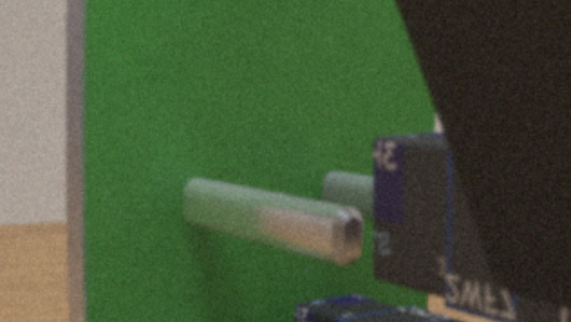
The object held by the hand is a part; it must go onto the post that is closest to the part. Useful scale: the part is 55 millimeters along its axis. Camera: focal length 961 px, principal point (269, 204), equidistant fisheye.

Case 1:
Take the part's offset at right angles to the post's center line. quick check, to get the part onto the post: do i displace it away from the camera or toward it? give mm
toward the camera, 1.7 mm

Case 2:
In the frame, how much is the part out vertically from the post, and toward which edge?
6.8 mm, toward the top edge

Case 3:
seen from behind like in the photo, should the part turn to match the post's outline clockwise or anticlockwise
clockwise
